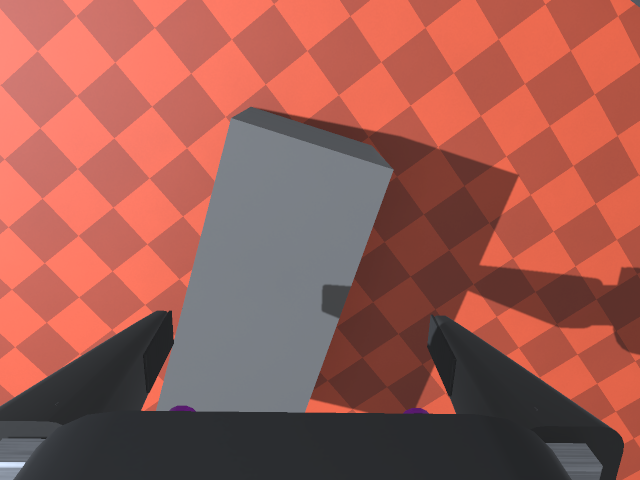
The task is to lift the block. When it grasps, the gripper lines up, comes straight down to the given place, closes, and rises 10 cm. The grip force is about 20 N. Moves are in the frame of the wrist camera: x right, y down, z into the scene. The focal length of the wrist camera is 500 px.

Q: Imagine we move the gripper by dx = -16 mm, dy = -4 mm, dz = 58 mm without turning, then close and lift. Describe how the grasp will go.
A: It's held firmly, and lifts cleanly.

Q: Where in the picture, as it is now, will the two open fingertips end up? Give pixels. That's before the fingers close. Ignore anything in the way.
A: (176, 291) and (354, 294)
